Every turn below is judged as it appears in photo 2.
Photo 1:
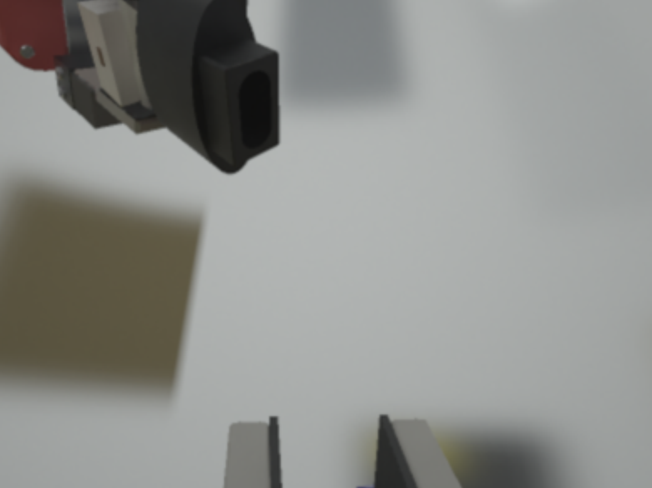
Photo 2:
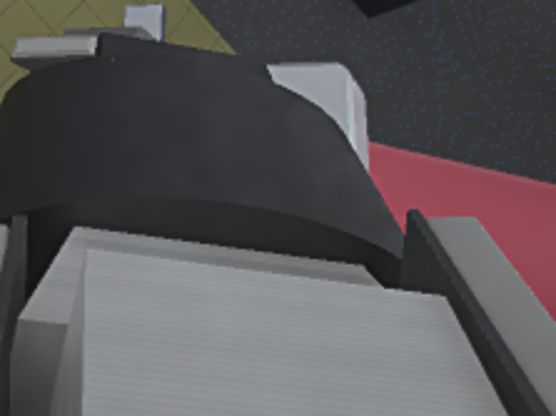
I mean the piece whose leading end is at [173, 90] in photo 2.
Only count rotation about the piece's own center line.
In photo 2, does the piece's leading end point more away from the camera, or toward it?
Away

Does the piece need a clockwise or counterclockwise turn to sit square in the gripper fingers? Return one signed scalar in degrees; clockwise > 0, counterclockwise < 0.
-10
